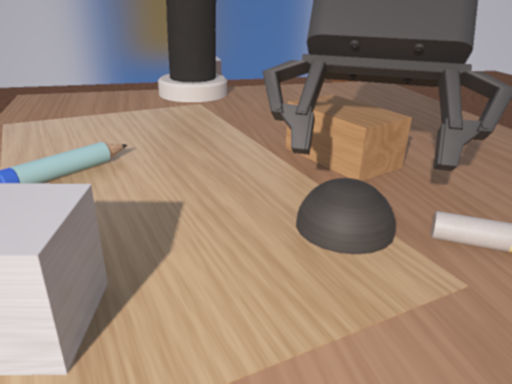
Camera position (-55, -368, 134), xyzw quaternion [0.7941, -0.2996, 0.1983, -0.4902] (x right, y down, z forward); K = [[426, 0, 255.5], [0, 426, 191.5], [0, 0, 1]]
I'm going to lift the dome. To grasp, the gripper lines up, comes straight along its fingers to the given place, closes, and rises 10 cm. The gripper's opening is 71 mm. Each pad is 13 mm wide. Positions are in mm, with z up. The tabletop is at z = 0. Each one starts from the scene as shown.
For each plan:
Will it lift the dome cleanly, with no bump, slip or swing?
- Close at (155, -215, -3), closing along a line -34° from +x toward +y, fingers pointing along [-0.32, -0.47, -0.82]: No.
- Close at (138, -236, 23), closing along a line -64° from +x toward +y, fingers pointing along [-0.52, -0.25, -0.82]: No.
